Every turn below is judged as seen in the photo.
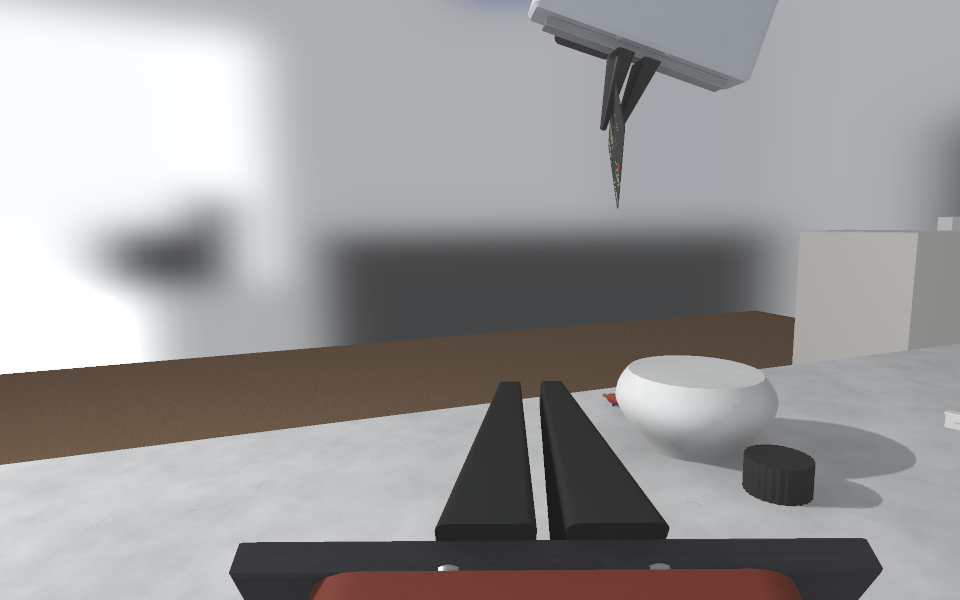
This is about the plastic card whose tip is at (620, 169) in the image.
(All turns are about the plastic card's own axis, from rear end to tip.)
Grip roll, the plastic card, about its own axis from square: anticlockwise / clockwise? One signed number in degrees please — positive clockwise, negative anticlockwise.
-22
